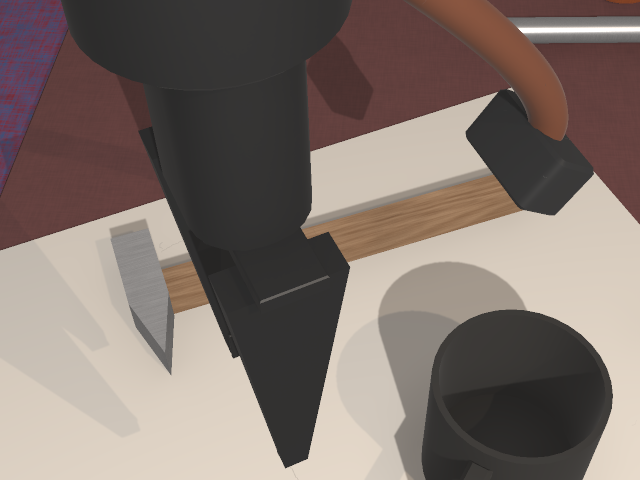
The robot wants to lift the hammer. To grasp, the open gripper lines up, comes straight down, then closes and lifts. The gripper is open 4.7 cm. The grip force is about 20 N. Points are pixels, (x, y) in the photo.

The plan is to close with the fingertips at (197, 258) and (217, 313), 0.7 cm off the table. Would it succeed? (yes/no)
yes
